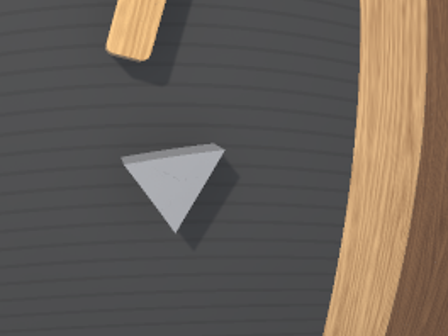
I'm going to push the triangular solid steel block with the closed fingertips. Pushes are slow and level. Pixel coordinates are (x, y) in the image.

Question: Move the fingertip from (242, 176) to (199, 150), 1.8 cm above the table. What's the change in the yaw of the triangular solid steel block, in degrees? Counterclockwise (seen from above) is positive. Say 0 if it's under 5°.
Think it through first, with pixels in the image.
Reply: In the image, it goes mostly left.
The center of mass is at (171, 177).
The push's line passes above the center of mass.
Pushing left, above the center of mass, turns it counterclockwise.
Answer: 28
